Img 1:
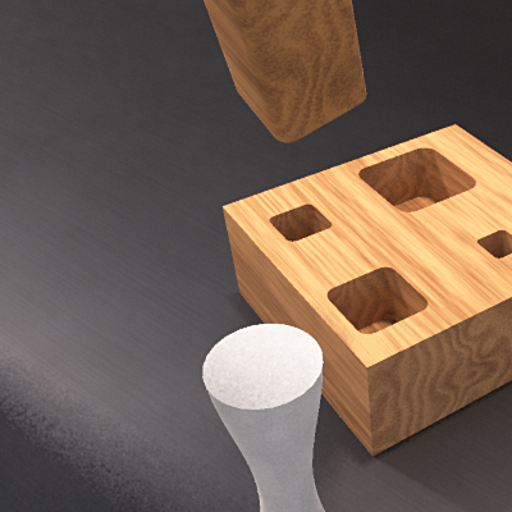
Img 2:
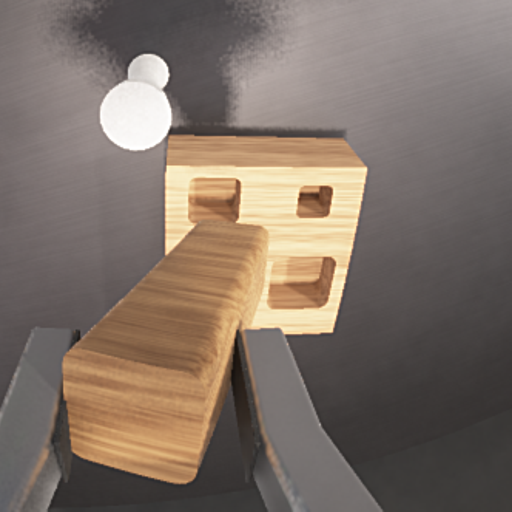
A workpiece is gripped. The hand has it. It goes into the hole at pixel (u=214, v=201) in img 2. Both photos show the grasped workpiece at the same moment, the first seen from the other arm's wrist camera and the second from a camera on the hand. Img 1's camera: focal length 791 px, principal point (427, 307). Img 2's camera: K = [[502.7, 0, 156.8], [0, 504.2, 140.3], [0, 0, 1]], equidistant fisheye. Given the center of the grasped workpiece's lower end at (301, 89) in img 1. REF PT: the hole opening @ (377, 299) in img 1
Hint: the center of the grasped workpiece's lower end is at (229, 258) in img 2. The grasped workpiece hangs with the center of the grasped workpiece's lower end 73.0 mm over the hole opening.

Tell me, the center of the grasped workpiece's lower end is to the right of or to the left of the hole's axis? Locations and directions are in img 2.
right
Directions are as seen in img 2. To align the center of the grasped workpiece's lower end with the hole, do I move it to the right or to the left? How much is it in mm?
3.2 mm left
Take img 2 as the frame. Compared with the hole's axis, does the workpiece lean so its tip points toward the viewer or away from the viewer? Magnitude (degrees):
17.2° away
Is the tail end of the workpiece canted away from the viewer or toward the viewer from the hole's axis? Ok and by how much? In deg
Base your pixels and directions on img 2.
17.2° toward
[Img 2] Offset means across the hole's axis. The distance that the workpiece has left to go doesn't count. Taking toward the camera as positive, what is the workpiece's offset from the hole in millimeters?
17.2 mm
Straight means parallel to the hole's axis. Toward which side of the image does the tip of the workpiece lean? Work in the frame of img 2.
Right
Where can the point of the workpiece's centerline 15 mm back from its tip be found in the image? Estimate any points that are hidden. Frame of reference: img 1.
(288, 40)
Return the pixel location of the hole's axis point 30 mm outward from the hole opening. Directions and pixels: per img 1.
(373, 217)
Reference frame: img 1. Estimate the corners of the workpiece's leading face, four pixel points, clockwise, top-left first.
(230, 82), (317, 35), (373, 96), (283, 148)
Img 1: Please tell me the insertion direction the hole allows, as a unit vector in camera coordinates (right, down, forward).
[-0.01, 0.74, 0.67]
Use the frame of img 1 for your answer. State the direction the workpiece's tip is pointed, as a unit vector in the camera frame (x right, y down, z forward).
[0.04, 0.45, 0.89]
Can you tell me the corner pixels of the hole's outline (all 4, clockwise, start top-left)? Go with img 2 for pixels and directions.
(188, 177), (242, 178), (238, 224), (187, 223)
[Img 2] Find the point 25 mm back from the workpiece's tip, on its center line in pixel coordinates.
(213, 286)
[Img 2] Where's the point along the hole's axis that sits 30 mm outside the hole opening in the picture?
(218, 235)
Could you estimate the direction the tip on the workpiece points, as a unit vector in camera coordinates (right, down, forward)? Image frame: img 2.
[0.31, -0.09, 0.95]
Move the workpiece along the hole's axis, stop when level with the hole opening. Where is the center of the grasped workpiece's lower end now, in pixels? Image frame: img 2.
(217, 166)
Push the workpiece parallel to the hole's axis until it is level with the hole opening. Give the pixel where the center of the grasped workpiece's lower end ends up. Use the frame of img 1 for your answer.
(326, 320)
